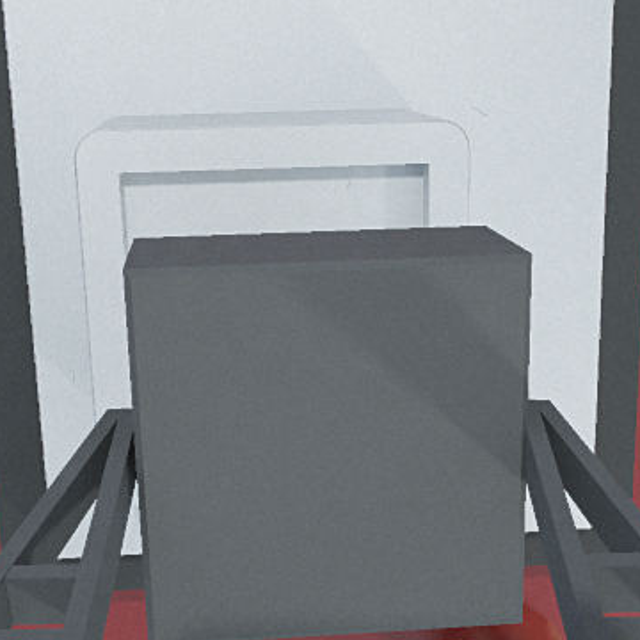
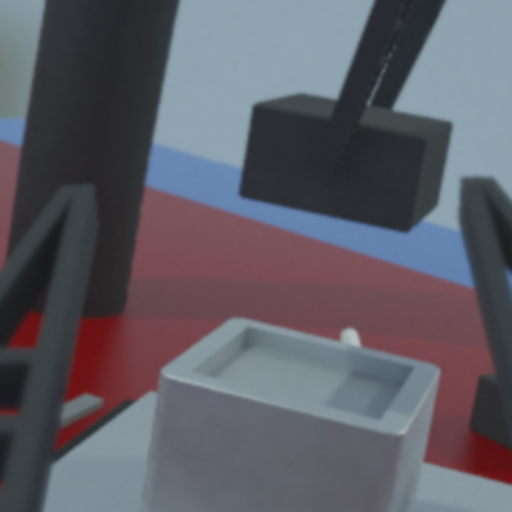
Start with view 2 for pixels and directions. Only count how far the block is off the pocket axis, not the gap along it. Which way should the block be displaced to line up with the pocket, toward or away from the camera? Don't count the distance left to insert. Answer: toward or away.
toward

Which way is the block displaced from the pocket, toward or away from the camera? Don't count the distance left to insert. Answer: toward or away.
away

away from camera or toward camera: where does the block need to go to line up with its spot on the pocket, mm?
toward camera, 1.5 mm

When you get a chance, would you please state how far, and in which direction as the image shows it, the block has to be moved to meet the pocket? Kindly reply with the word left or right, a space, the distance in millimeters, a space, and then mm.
left 1.2 mm
